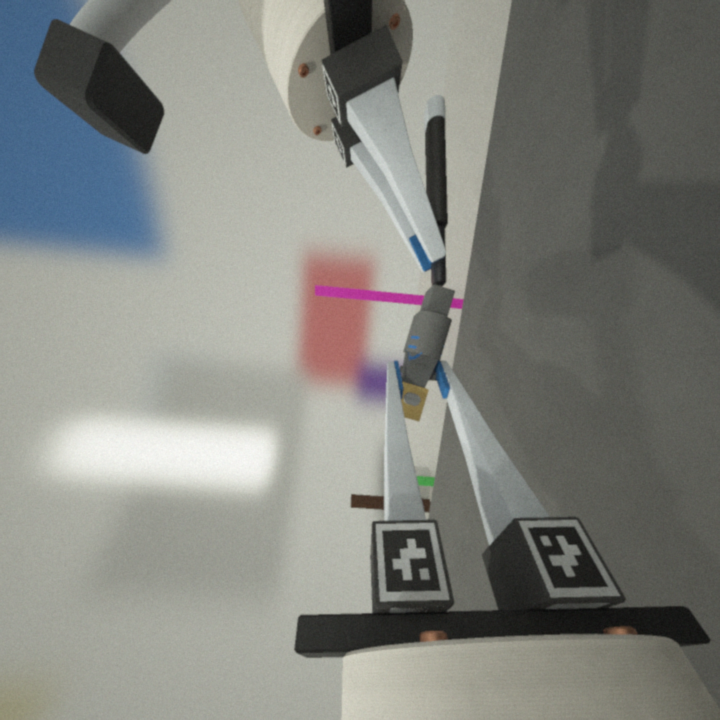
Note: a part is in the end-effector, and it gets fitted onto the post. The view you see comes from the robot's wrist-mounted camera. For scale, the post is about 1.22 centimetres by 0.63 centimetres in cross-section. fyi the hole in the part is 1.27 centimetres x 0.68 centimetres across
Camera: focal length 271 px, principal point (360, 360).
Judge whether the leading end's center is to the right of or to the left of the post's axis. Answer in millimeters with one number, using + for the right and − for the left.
0.3
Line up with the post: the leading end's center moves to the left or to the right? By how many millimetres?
Left, 0.3 mm
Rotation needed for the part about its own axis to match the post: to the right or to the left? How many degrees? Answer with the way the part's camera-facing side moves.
Left, 4°
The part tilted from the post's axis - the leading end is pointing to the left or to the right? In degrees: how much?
Right, 17°
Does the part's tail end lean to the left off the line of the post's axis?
Yes
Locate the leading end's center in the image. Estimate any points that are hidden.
(439, 291)
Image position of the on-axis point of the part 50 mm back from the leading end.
(411, 384)
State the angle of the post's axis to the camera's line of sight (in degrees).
75°
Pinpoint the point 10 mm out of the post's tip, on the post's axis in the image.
(439, 306)
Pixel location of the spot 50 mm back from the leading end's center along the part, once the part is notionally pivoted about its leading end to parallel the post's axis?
(442, 389)
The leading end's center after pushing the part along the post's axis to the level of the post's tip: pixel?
(439, 286)
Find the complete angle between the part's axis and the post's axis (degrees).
18°
